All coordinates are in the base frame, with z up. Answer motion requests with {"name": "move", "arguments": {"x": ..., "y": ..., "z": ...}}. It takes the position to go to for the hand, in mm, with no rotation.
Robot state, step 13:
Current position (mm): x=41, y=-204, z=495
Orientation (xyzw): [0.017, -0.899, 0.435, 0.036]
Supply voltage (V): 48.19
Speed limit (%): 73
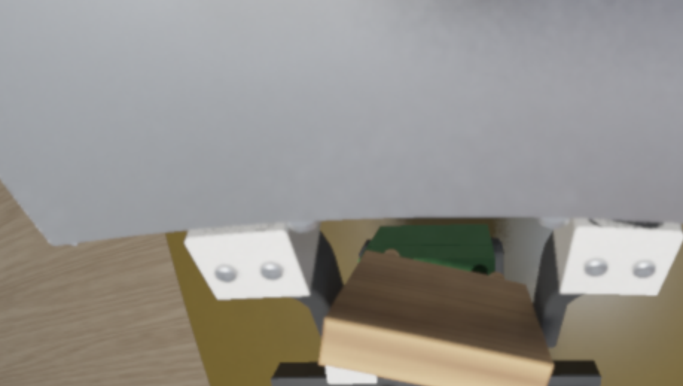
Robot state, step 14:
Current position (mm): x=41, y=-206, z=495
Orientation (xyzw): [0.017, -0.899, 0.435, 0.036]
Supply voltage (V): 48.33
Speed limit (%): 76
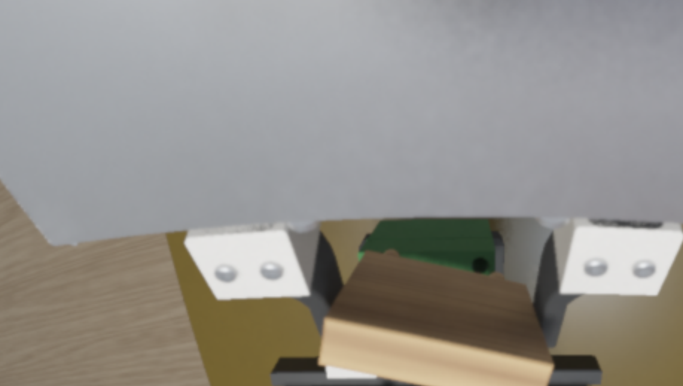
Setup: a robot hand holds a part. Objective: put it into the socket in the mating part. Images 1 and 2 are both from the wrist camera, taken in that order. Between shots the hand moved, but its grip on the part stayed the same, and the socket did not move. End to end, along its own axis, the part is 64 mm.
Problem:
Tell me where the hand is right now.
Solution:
x=41, y=-206, z=495

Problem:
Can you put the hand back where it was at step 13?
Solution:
{"name": "move", "arguments": {"x": 41, "y": -204, "z": 495}}
